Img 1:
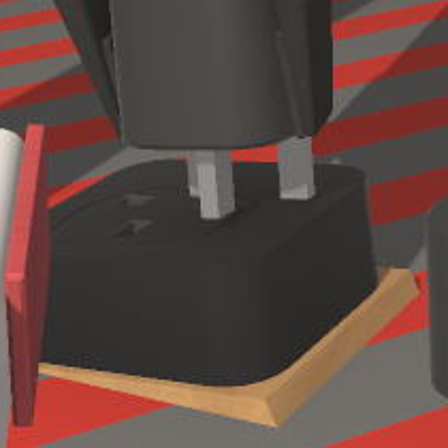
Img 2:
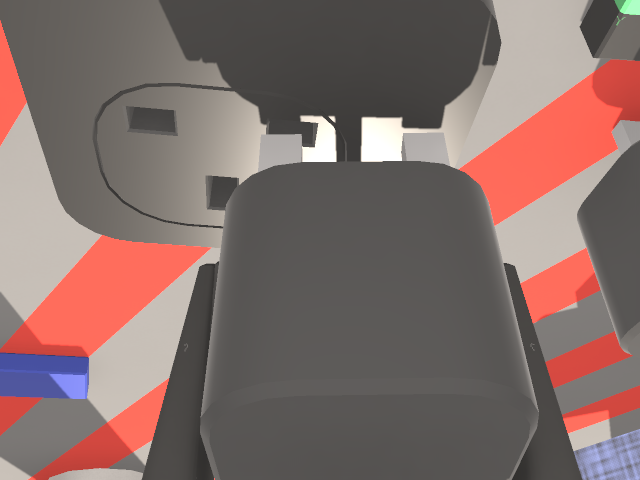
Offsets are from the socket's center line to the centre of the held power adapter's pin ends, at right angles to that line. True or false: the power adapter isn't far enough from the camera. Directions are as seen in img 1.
True

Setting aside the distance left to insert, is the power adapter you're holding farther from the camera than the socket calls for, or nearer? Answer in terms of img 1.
Nearer

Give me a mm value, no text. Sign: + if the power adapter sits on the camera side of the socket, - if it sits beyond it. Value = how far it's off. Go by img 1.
11.4

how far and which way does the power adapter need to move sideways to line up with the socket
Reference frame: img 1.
18.5 mm left

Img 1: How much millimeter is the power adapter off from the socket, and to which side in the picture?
18.5 mm to the right

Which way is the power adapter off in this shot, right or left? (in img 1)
It's off to the right.

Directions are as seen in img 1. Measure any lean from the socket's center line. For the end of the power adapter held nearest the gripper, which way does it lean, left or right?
right

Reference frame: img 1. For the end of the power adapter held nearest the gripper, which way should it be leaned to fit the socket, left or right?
left

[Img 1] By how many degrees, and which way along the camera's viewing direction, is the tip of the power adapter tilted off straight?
5.3° toward the camera

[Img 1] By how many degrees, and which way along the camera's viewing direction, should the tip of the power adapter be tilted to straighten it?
5.3° away from the camera
